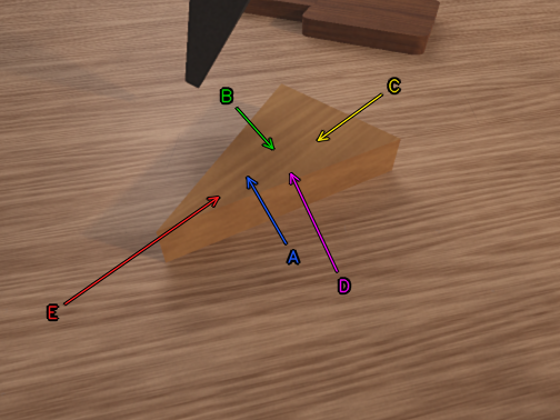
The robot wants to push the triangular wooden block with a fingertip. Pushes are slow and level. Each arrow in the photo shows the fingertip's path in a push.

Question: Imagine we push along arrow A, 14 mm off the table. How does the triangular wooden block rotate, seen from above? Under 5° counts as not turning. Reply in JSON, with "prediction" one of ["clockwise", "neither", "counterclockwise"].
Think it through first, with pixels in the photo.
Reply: The push goes from (285, 243) to (247, 177).
In the photo, it goes mostly up.
The center of mass is at (287, 157). Projected to the push's height, it's at (287, 151).
The push's line passes left of the center of mass.
Pushing up, left of the center of mass, turns it clockwise.
Answer: {"prediction": "clockwise"}
